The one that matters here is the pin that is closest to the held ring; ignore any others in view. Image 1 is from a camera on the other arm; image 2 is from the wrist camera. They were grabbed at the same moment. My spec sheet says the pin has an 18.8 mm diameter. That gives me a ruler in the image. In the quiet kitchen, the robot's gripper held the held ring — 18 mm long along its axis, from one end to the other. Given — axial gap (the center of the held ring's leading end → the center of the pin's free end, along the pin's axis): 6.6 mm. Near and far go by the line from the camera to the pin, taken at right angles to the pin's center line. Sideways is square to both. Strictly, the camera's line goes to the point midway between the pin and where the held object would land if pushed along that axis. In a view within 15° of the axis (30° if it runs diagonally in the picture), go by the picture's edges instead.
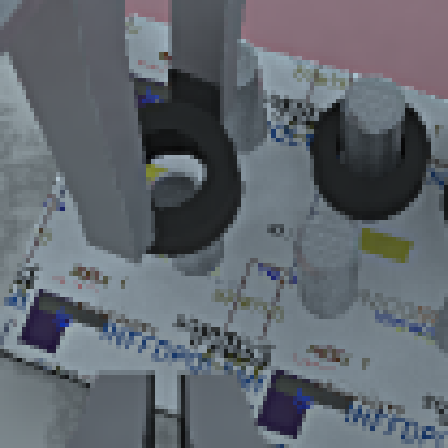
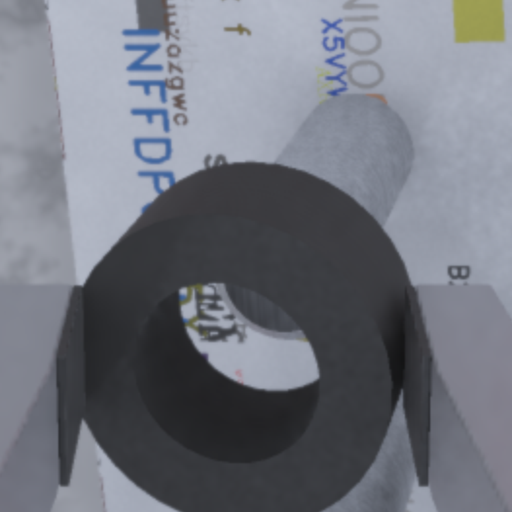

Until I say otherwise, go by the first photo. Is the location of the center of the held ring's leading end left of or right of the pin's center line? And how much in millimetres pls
right, 1 mm

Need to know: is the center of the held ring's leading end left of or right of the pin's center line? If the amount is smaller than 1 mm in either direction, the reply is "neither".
neither

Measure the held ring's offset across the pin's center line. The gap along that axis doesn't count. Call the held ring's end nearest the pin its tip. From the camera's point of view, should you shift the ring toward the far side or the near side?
The far side
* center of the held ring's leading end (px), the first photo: [173, 191]
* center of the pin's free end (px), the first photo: [173, 197]
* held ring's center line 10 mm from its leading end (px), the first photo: [168, 178]
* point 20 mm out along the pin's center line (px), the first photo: [163, 172]
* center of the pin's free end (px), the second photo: [277, 279]
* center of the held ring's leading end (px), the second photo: [264, 308]
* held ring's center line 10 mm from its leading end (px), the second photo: [243, 343]
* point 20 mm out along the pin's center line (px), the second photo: [235, 348]
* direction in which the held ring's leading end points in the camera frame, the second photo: [0.27, -0.21, 0.94]
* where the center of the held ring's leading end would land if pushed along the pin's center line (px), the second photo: [277, 286]
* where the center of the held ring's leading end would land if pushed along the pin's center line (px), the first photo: [176, 198]

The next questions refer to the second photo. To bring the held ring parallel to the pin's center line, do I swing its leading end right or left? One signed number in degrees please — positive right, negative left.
0
